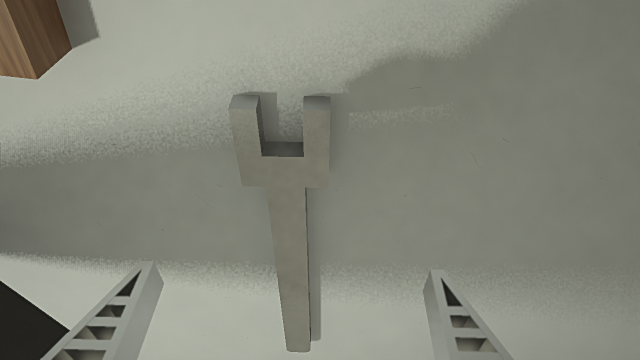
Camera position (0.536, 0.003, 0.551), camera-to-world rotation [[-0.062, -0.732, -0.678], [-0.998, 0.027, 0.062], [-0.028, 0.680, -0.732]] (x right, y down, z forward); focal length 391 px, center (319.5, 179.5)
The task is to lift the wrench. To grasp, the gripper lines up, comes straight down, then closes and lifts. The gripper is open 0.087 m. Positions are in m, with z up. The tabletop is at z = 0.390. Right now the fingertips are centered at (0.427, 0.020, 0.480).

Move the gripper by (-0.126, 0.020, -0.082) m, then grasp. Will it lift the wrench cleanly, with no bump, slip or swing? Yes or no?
Yes

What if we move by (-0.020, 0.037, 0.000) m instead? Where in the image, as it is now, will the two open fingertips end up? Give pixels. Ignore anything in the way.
(80, 305) and (317, 312)

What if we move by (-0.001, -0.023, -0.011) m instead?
(234, 245) and (486, 252)

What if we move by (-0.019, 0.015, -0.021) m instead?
(155, 254) and (371, 260)

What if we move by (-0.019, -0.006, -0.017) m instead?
(204, 262) and (427, 268)
